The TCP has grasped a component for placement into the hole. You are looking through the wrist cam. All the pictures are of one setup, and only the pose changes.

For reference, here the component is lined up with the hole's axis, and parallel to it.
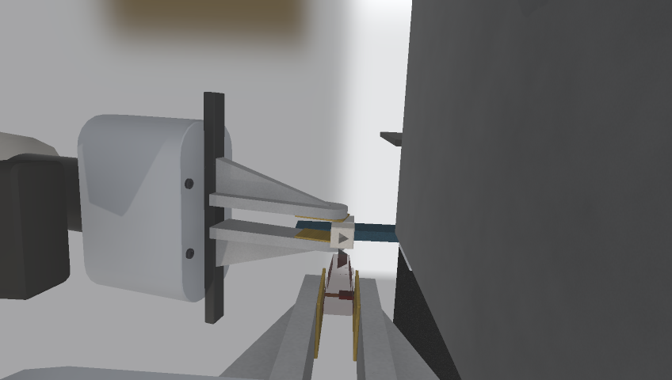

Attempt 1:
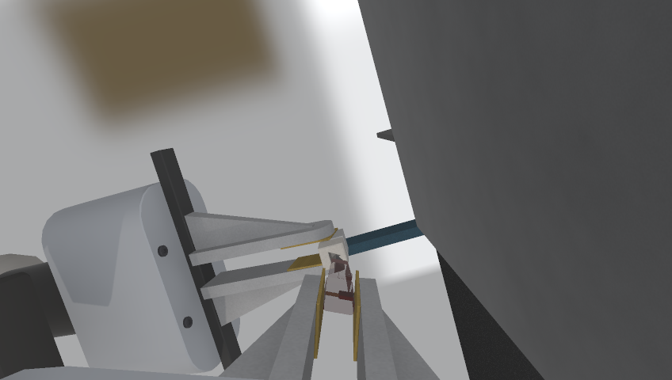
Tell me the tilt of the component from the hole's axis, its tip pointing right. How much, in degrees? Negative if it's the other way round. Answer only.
-1
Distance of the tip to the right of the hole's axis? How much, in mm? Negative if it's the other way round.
2.0
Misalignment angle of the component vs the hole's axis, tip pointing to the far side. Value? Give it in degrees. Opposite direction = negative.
3
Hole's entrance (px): (333, 257)
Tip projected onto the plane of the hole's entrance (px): (338, 257)
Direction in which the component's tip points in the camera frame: [0.00, -0.11, 0.99]
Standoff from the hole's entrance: 2.8 mm

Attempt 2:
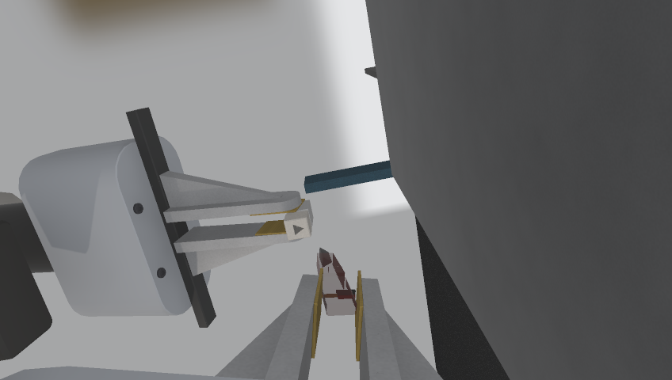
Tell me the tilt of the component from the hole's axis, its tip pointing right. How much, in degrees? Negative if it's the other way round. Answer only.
-8
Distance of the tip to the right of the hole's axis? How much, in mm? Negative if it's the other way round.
11.2
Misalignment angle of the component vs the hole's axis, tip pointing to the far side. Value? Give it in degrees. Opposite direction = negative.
8
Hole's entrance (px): (297, 229)
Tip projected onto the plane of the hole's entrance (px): (323, 230)
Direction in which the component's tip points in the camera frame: [-0.16, -0.20, 0.97]
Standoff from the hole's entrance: 19.6 mm

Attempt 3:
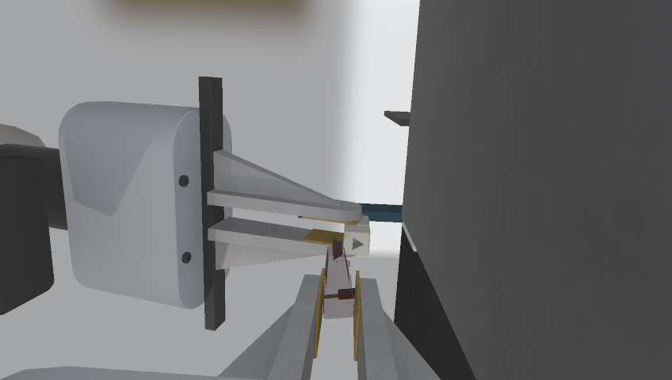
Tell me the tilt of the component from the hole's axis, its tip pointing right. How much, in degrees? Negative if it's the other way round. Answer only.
-4
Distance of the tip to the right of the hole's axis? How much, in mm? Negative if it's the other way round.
-8.0
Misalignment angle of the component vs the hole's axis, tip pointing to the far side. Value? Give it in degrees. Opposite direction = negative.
-4
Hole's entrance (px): (356, 244)
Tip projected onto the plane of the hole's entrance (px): (335, 242)
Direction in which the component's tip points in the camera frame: [-0.02, -0.30, 0.95]
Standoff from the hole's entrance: 0.3 mm

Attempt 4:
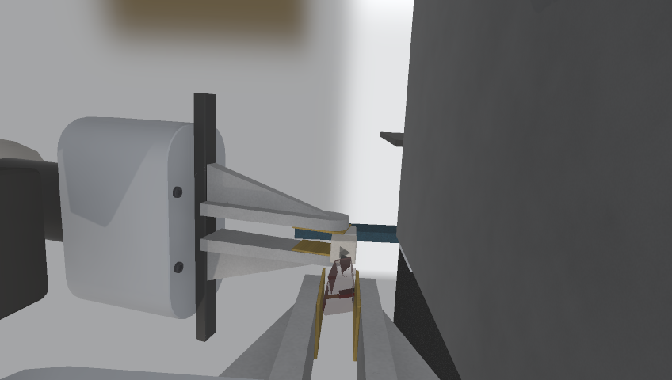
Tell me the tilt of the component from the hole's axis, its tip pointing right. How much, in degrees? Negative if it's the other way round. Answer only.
2
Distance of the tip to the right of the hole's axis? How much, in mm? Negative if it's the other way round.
0.9
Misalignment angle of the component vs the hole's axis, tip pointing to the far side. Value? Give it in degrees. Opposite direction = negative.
3
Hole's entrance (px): (343, 252)
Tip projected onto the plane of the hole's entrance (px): (345, 254)
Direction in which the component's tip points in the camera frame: [0.07, -0.12, 0.99]
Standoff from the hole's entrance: 4.4 mm

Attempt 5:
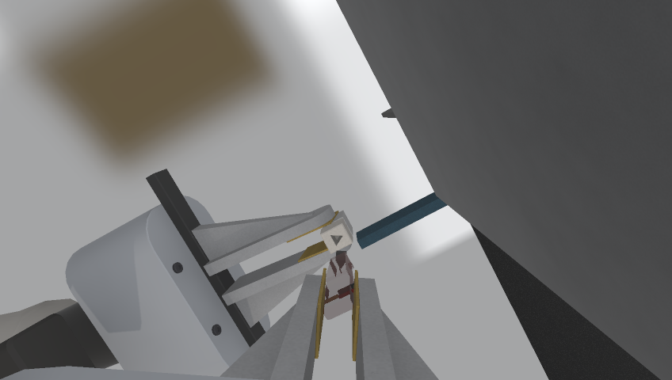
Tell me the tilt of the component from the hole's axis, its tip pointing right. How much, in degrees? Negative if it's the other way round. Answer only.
0
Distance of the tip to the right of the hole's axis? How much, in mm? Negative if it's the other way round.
2.4
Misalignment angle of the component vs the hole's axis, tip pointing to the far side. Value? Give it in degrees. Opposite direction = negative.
0
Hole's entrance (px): (336, 239)
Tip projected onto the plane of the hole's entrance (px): (341, 248)
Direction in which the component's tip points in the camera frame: [0.03, -0.18, 0.98]
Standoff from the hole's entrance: 6.4 mm
